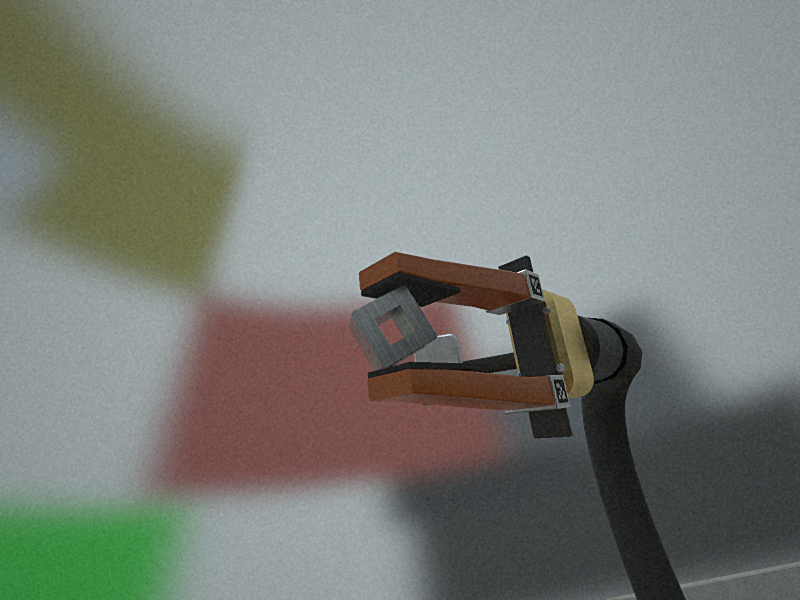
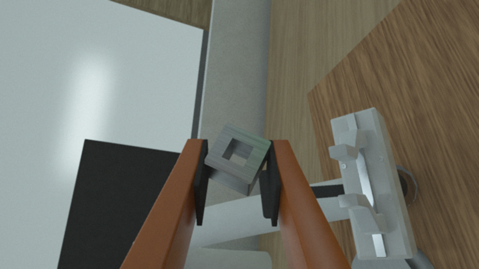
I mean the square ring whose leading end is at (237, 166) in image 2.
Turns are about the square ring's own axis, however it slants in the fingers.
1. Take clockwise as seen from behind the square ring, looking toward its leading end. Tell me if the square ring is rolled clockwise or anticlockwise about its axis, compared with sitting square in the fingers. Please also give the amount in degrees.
clockwise, 26°
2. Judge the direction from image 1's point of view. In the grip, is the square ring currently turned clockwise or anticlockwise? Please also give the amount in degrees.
anticlockwise, 26°
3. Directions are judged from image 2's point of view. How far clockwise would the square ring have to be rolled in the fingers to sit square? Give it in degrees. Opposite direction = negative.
-26
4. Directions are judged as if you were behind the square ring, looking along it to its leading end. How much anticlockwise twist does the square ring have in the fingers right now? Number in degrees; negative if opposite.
-26
